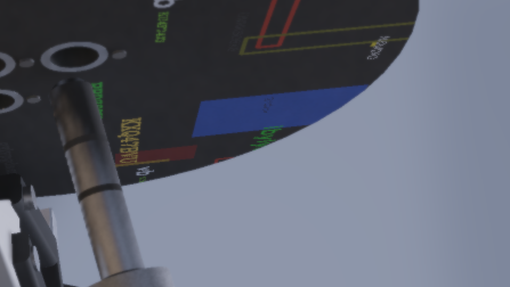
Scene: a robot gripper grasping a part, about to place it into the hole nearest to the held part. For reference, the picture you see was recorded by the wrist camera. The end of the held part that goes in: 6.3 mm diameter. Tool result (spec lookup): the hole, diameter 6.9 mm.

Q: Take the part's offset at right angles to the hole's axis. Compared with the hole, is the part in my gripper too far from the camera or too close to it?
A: It's too far from the camera.
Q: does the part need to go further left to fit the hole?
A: no
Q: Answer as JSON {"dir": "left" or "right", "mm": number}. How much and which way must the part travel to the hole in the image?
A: {"dir": "right", "mm": 1.4}
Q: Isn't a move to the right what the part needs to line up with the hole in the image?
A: Yes
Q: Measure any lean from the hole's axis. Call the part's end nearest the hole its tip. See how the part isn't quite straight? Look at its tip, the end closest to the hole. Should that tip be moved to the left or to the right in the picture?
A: Right
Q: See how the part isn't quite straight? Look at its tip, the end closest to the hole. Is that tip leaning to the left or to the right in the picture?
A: Left
